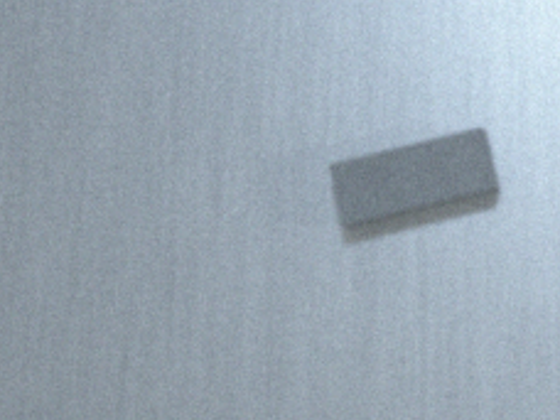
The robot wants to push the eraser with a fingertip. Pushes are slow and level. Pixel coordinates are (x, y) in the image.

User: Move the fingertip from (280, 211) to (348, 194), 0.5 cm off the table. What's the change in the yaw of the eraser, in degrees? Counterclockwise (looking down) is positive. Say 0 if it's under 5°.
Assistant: 0
